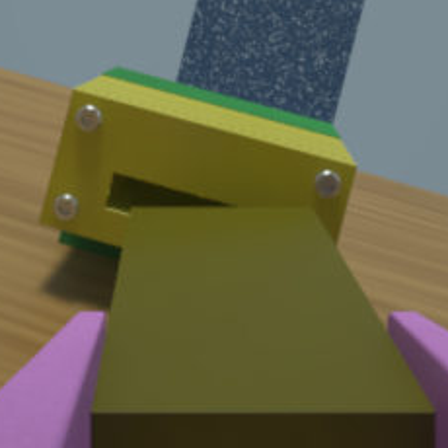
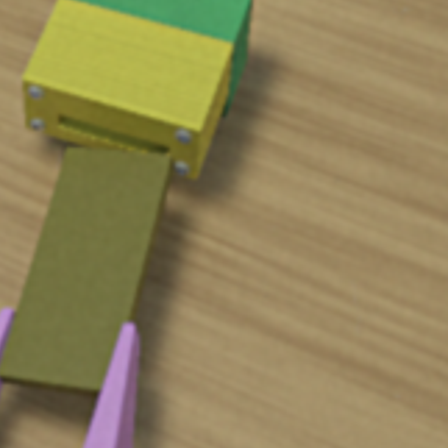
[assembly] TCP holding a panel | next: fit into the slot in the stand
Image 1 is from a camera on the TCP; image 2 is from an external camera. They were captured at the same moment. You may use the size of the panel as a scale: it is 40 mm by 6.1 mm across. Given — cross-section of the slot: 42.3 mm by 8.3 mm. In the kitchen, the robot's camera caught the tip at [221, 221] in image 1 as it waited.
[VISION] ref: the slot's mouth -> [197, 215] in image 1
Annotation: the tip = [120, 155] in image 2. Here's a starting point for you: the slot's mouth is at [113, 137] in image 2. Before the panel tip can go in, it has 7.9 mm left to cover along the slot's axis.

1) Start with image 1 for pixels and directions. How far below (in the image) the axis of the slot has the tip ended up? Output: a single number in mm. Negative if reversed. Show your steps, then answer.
Tip at [221, 221], slot at [197, 215]
Gap along the axis ≈ 7.9 mm
Pushed straight in, it lands at [222, 213]
Its miss has a component of 2.4 px toward the top of the picture
Scale that way ≈ 4.4 px/mm
Offset = 2.4 / 4.4 = 0.5 mm
Final answer: -0.5
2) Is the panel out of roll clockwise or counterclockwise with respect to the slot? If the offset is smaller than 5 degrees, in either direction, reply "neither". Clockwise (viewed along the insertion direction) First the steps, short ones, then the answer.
Across its tip, its midline runs from [130, 221] to [312, 221]
Matched to the slot, that would run from [133, 198] to [309, 244]
So it's rolled about 14° counterclockwise
Final answer: Counterclockwise
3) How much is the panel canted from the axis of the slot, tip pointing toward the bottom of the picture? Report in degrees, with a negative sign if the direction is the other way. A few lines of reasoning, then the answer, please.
Tip at [221, 221]
50 mm back along its center line: [237, 301]
If it were straight, that would be at [211, 294]
The difference has a component of 7.3 px toward the bottom of the picture
At about 6.11 px/mm, that's 7.3 / 6.11 = 1.2 mm
Its rear end leans asin(1.2 / 50) = 1° that way, so its tip points toward the top of the picture
Final answer: -1
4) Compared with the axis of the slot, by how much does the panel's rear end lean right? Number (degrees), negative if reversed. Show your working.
Tip at [221, 221]
50 mm back along its center line: [237, 301]
If it were straight, that would be at [211, 294]
The difference has a component of 25.9 px right
At about 6.06 px/mm, that's 25.9 / 6.06 = 4.3 mm
Its rear end leans asin(4.3 / 50) = 5° that way, so its tip points left
Final answer: 5
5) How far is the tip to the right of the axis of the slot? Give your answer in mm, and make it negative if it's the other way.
5.7
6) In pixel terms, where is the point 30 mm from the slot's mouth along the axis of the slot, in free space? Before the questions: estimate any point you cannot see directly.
[188, 250]
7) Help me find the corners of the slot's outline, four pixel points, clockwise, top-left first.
[114, 172], [292, 222], [283, 258], [105, 207]
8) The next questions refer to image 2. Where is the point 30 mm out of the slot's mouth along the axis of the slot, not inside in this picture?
[86, 202]
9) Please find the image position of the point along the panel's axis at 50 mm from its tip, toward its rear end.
[87, 272]
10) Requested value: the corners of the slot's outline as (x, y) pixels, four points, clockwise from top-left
[59, 114], [169, 147], [168, 159], [59, 127]
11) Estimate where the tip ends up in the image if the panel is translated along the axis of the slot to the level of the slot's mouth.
[127, 138]
